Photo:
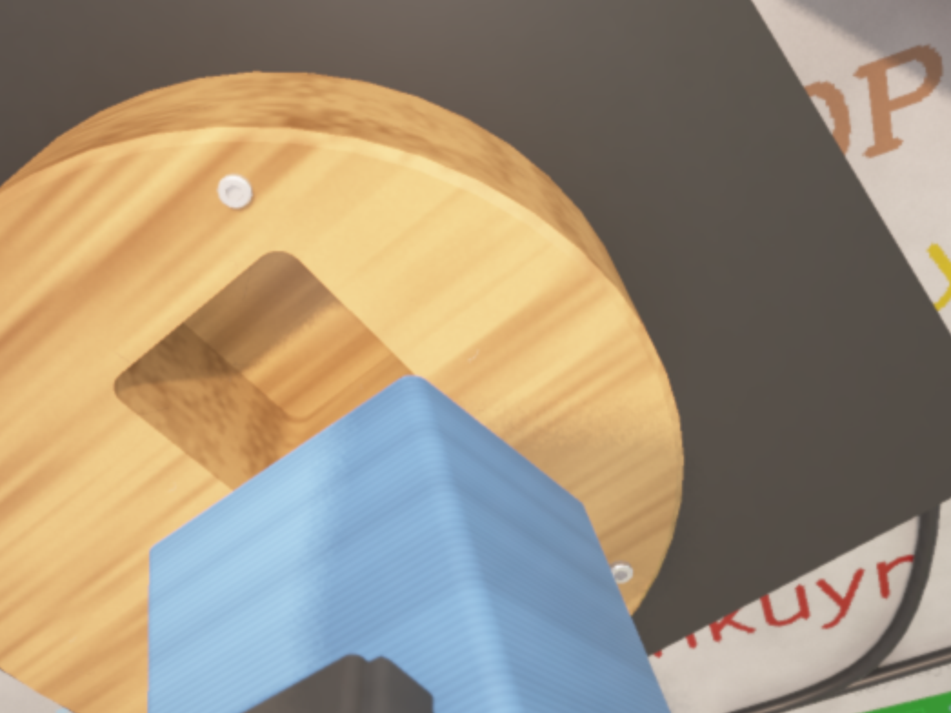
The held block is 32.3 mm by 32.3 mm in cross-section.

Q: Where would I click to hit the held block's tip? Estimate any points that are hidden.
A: (379, 522)

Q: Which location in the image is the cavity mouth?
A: (279, 398)

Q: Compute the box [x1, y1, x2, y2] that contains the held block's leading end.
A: [154, 372, 576, 629]

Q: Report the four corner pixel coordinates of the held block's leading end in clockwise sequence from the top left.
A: (154, 544), (409, 372), (576, 503), (358, 629)

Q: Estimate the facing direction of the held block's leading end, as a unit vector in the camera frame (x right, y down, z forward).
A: [-0.22, -0.69, 0.69]

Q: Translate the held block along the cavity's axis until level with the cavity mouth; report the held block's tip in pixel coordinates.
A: (385, 326)

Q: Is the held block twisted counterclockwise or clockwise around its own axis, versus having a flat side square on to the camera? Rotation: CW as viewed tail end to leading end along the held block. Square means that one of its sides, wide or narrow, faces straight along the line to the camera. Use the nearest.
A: counterclockwise

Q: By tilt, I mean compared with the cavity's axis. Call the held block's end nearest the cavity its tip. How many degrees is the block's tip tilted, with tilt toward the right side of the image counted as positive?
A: -13.4°

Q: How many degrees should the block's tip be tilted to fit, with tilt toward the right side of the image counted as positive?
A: 13.4°

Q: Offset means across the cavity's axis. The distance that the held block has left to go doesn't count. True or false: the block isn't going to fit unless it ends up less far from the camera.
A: False

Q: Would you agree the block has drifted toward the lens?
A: Yes

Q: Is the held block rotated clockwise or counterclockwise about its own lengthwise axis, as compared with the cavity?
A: clockwise

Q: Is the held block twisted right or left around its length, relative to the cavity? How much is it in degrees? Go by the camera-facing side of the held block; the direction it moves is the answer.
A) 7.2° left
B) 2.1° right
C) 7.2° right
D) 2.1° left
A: B

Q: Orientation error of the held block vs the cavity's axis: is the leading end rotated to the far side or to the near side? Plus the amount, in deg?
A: 11.9° to the near side

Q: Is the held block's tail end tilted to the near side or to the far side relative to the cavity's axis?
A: far side
